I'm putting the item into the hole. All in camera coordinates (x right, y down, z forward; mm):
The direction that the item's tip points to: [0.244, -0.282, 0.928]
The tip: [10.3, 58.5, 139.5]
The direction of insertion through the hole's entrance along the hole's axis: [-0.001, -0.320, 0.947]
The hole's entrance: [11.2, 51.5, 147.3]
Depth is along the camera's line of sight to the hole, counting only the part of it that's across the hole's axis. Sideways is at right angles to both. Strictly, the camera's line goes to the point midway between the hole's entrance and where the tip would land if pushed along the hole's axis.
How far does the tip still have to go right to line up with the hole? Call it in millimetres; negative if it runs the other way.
1.3
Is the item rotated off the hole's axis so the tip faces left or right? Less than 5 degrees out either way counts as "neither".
right
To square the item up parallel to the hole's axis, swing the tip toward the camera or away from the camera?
toward
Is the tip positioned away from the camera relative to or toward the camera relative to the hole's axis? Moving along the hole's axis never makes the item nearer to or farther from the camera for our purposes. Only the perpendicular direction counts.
away
